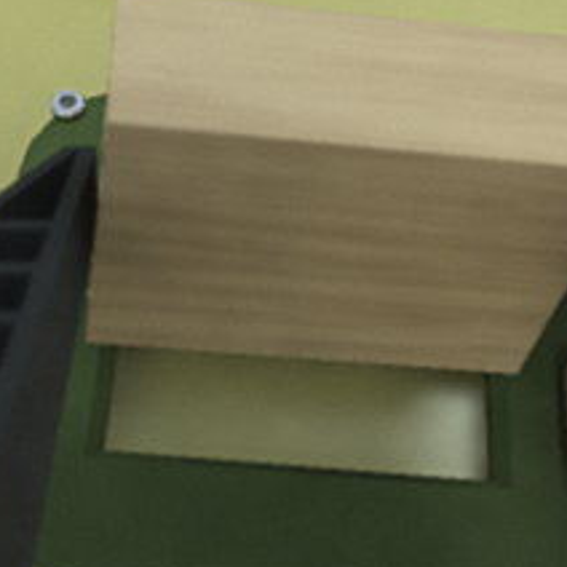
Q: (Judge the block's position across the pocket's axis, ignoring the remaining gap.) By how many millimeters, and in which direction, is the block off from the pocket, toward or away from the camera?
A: 1 mm away from the camera

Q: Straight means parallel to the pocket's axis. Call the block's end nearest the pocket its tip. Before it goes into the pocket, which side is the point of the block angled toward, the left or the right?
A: It's angled toward the left.

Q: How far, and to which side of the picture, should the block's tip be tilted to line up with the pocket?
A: 4.3° to the right

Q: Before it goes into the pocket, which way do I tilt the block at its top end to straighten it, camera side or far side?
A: Camera side

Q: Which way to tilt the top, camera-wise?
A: Toward the camera.

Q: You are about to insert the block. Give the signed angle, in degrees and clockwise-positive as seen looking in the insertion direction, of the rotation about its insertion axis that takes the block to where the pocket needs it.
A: +3.5°

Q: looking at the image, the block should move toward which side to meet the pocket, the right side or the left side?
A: the right side

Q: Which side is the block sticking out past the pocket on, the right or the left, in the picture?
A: left

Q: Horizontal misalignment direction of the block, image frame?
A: left
